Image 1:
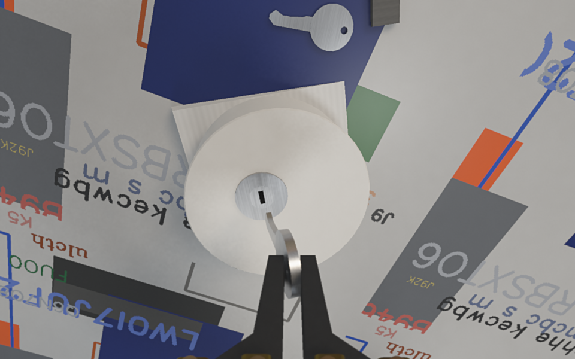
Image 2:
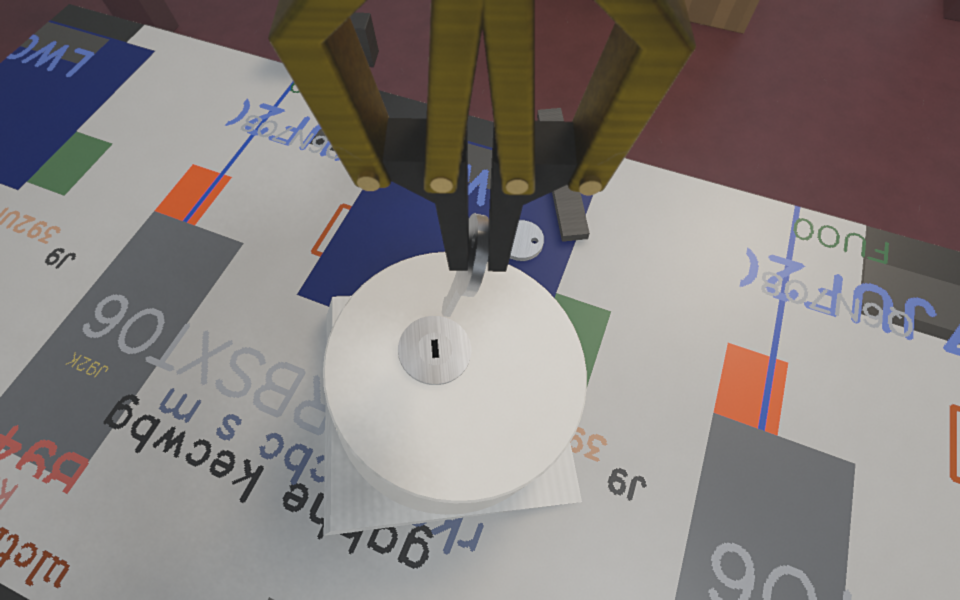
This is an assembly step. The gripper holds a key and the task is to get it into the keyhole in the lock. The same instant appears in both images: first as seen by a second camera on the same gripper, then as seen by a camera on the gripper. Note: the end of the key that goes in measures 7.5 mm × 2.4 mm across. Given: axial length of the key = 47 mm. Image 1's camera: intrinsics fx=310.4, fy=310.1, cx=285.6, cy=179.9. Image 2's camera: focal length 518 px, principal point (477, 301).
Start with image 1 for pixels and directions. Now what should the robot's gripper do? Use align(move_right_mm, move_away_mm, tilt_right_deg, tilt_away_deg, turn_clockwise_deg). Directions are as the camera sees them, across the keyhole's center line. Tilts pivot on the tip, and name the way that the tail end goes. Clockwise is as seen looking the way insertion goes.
align(-1.6, 3.2, -8, 1, -8)
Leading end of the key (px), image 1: (267, 216)
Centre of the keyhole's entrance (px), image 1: (261, 197)
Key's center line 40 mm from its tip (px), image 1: (291, 271)
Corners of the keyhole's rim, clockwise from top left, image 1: (257, 191), (263, 190), (265, 203), (260, 204)
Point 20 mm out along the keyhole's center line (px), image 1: (263, 216)
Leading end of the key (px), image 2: (445, 311)
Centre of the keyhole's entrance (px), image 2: (435, 348)
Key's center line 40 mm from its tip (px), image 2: (477, 246)
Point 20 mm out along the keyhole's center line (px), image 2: (439, 327)
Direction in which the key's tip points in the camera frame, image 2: [-0.28, 0.47, 0.84]
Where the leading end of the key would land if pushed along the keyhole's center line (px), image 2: (439, 341)
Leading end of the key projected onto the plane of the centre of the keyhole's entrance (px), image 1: (264, 191)
